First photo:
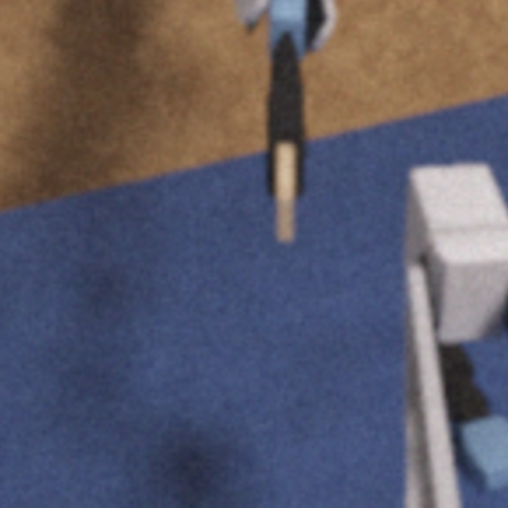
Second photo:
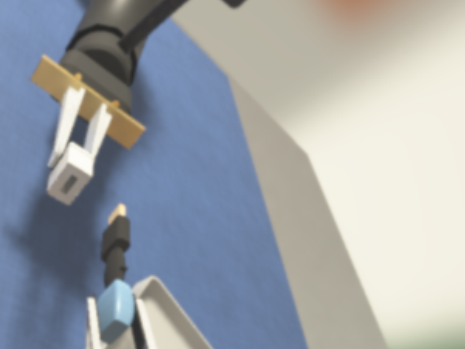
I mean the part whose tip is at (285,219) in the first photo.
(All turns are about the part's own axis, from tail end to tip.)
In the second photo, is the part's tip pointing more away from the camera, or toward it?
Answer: away
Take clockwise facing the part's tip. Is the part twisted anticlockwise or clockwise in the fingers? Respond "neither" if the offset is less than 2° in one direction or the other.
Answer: anticlockwise
